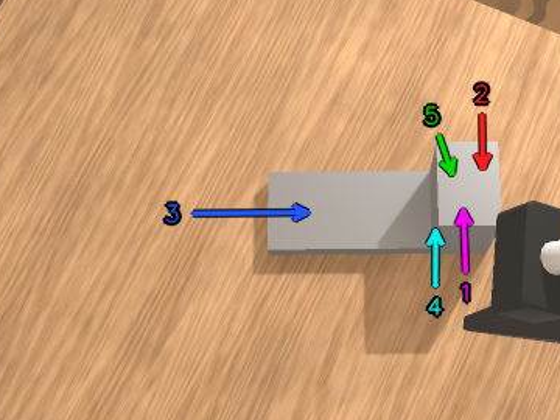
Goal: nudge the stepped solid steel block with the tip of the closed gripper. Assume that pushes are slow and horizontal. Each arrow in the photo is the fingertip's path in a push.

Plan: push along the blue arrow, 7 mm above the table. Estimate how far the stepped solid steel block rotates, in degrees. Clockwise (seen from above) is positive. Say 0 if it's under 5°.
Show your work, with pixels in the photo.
The push goes from [194, 213] to [307, 212].
In the photo, it goes mostly right.
The center of mass is at [418, 205]. Projected to the push's height, it's at [417, 212].
The push's line passes through the center of mass.
Pushing right, through the center of mass, slides it with almost no turn.
Answer: 0
